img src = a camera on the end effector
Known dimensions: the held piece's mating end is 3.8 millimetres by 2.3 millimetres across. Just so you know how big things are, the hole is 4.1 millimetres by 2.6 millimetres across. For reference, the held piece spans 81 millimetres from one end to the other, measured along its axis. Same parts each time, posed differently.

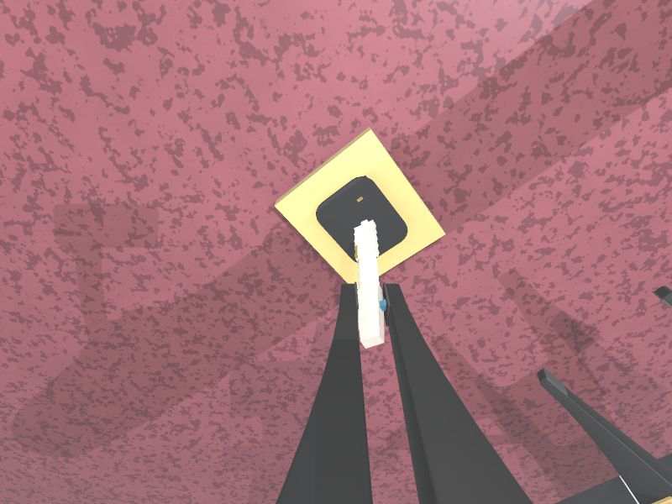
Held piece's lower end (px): (364, 222)
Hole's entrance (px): (360, 199)

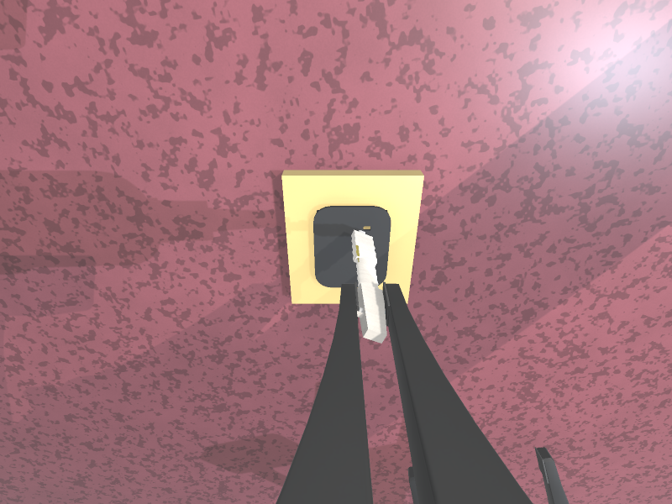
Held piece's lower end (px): (361, 232)
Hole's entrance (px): (367, 228)

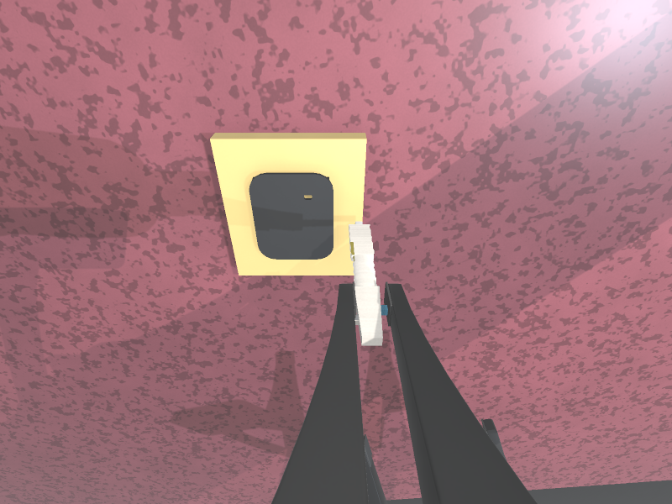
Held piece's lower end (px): (358, 223)
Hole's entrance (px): (307, 197)

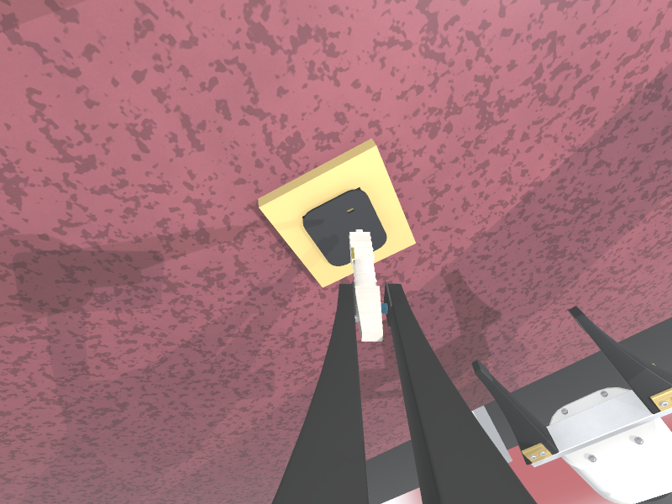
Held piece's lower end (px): (359, 231)
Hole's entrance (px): (350, 210)

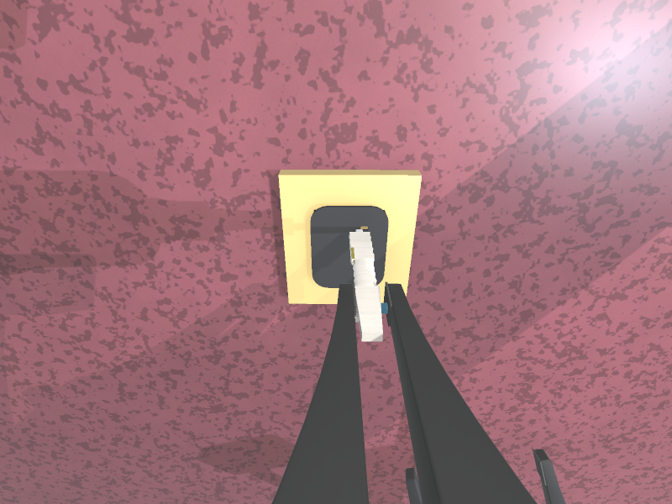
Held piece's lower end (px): (359, 231)
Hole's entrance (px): (364, 228)

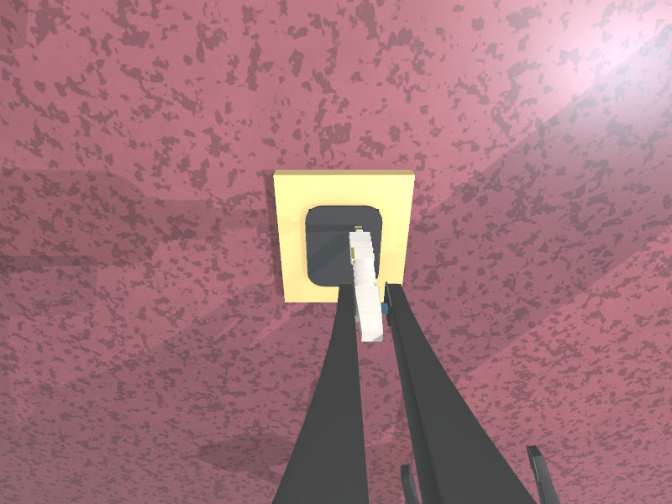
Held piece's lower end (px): (359, 231)
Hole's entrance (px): (358, 227)

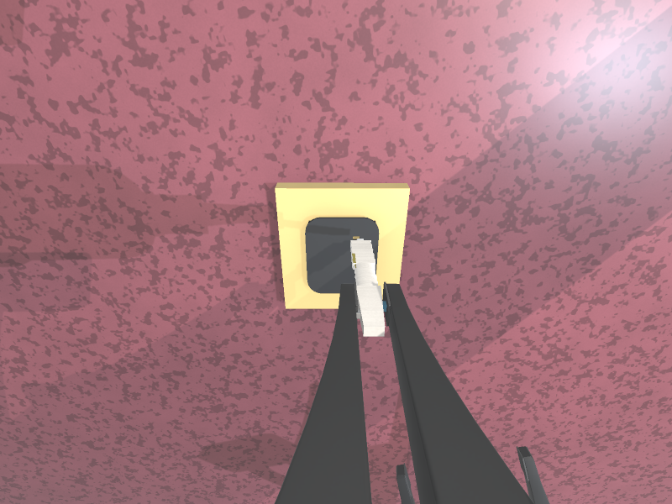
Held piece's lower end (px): (360, 240)
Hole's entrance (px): (356, 238)

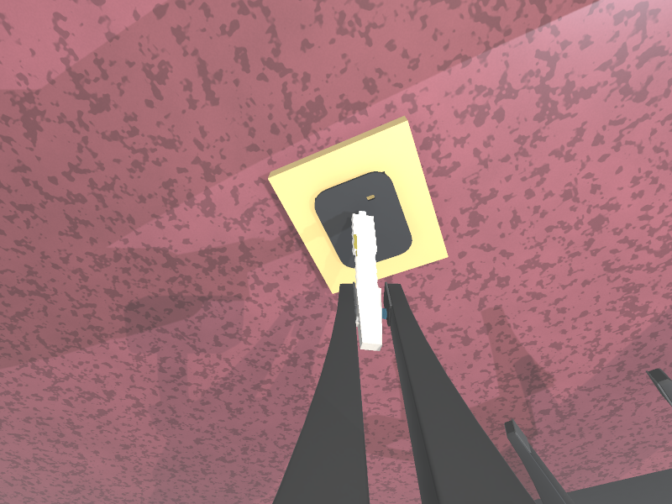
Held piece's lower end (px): (362, 212)
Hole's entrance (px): (370, 198)
